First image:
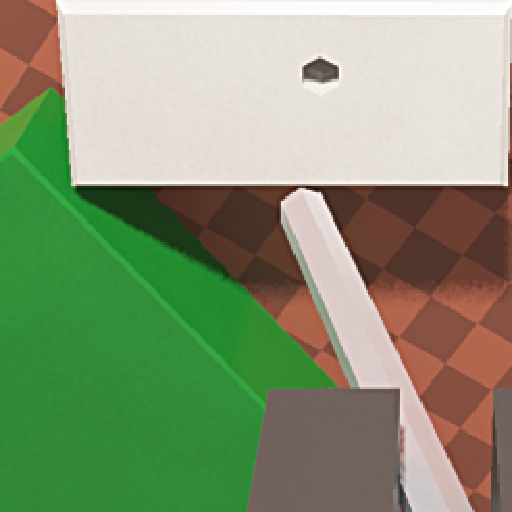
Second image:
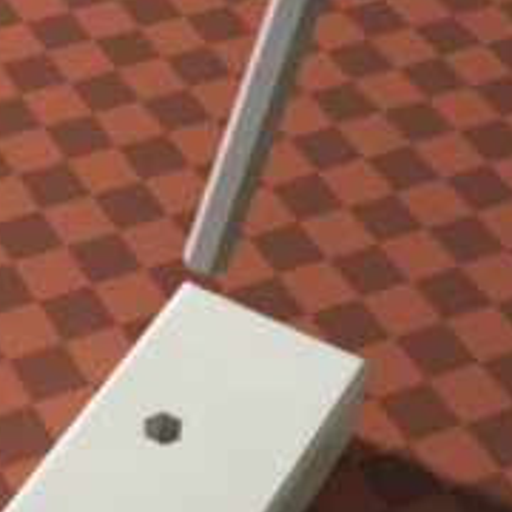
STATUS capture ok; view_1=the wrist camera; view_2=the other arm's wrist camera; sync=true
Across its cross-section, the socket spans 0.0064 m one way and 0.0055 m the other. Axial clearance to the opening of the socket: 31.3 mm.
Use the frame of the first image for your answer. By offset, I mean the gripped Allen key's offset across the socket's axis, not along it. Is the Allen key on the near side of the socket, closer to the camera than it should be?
No
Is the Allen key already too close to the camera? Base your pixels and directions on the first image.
No
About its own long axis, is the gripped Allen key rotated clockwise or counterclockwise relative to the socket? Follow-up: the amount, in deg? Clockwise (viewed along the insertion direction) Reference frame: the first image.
0°
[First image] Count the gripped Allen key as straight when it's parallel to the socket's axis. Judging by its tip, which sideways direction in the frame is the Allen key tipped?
Left
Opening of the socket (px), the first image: (320, 76)
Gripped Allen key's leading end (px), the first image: (300, 206)
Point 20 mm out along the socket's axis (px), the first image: (306, 147)
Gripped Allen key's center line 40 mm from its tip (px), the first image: (405, 441)
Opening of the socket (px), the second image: (163, 428)
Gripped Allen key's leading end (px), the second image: (203, 267)
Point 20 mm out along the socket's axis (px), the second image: (180, 327)
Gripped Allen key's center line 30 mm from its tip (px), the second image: (286, 32)
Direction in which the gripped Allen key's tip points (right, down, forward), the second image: [-0.24, 0.80, 0.55]
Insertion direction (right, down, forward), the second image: [-0.03, 0.62, 0.79]
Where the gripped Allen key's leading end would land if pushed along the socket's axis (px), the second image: (175, 431)
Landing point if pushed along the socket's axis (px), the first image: (322, 86)
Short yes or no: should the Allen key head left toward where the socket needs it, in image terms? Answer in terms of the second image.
Yes
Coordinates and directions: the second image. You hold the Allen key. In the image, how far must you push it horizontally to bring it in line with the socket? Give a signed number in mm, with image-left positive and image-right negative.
+1.6 mm
